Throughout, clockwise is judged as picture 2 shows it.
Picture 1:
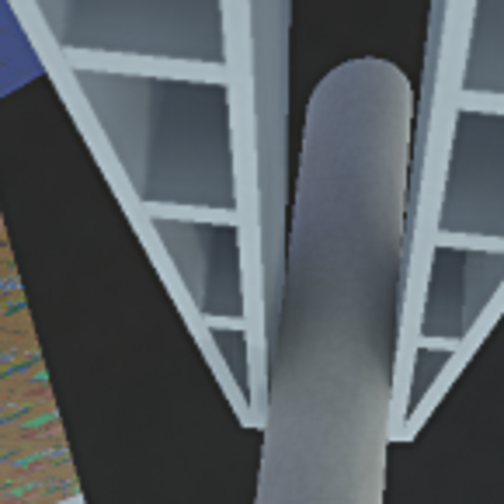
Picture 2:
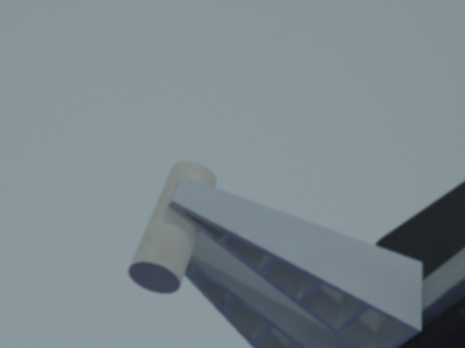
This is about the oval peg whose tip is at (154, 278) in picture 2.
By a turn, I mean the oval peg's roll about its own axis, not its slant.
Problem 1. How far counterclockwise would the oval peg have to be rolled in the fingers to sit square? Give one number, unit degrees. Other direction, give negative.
-18

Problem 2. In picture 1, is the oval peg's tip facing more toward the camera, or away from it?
Away

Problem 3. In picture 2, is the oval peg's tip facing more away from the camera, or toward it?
Toward
